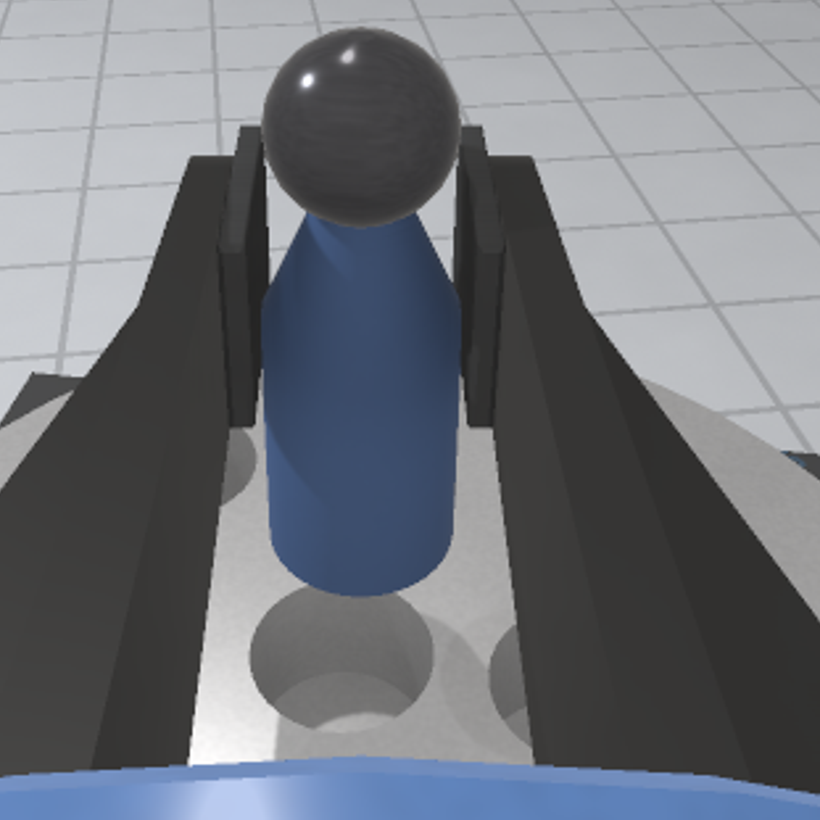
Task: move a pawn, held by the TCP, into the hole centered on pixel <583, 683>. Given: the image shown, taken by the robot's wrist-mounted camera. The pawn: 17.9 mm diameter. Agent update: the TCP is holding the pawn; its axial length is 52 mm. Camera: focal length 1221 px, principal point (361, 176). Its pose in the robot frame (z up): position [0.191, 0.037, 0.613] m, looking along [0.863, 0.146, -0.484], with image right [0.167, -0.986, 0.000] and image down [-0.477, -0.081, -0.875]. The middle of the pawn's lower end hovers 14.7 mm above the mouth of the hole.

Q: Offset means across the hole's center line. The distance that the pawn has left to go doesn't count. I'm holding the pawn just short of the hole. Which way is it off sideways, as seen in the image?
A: Left.
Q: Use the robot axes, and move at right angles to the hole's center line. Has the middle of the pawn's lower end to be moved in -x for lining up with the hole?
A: Yes
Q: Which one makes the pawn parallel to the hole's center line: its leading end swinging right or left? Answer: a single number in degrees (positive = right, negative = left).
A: 0.0
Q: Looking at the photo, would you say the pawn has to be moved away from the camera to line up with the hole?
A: No
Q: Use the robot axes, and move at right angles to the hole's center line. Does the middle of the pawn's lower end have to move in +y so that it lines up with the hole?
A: No
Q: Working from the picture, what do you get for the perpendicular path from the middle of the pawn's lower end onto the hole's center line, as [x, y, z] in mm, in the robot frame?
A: [-2.4, -22.8, 0.0]
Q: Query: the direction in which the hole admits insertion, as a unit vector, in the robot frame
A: [0.00, 0.00, -1.00]
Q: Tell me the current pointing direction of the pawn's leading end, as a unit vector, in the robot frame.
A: [0.00, 0.00, -1.00]
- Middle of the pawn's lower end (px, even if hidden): (361, 528)
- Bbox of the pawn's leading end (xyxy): [275, 469, 447, 596]
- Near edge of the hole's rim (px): (586, 768)
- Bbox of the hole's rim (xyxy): [488, 608, 680, 769]
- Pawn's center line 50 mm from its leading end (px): (361, 56)
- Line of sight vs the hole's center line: 39.5°
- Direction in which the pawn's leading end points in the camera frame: [0.00, 0.87, 0.48]
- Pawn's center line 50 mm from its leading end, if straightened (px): (361, 56)
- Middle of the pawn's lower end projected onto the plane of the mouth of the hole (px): (361, 633)
